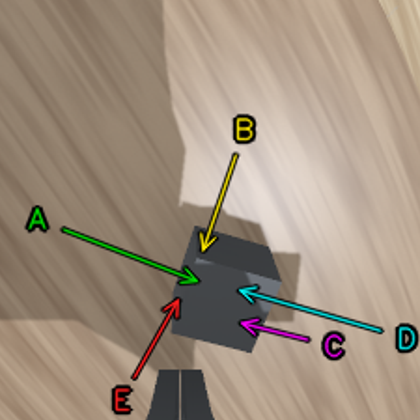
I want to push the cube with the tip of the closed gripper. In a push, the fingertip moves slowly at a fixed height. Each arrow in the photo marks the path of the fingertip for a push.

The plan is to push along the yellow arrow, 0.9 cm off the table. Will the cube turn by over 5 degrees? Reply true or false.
true

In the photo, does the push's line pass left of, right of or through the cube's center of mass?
Left of it

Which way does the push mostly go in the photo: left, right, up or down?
down
